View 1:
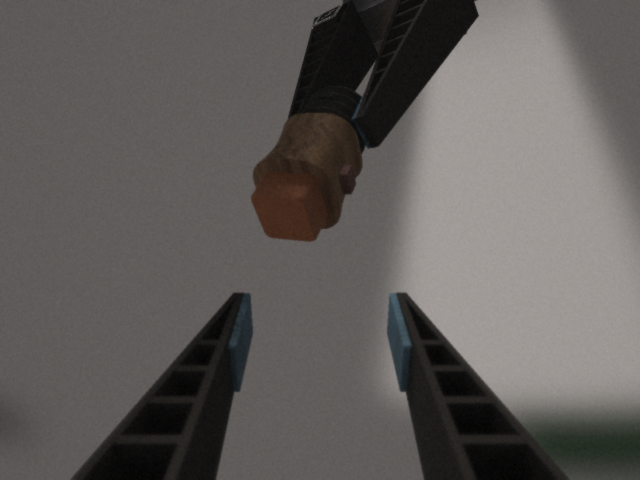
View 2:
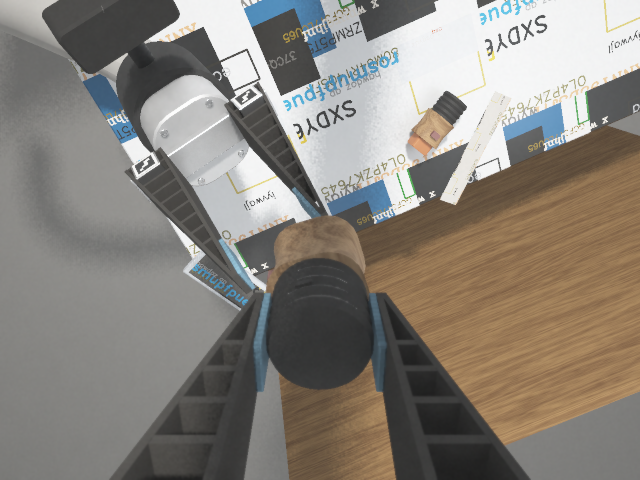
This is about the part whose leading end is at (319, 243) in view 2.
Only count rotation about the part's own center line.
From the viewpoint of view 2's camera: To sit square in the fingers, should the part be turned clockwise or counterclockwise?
clockwise
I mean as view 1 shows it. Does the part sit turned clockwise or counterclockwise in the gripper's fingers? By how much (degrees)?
clockwise, 17.4°
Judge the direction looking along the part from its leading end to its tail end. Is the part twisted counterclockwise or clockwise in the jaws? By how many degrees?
clockwise, 17.4°
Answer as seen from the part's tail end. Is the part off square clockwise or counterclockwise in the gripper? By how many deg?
counterclockwise, 17.4°
